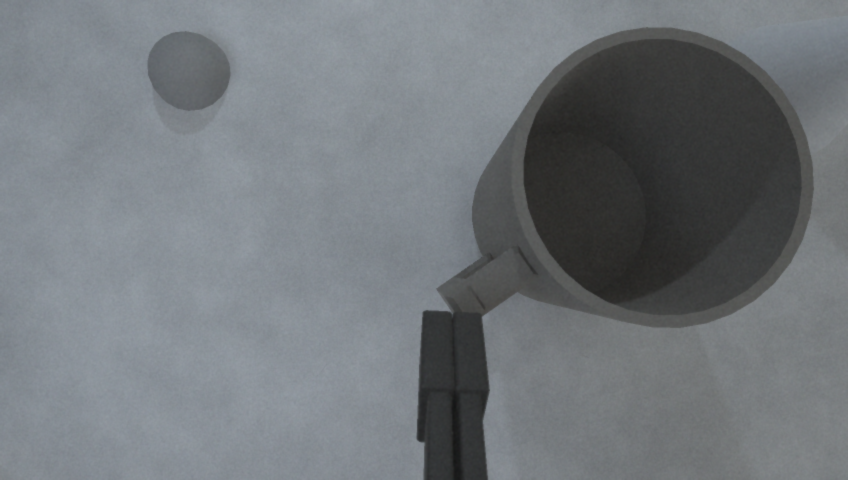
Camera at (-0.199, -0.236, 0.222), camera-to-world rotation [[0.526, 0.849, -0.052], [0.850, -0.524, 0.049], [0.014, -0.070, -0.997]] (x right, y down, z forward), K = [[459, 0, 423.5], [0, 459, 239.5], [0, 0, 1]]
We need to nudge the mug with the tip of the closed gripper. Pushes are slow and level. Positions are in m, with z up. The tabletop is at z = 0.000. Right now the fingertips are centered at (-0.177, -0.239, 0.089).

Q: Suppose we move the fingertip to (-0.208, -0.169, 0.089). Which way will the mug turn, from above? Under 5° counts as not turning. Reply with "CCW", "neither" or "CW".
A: CW
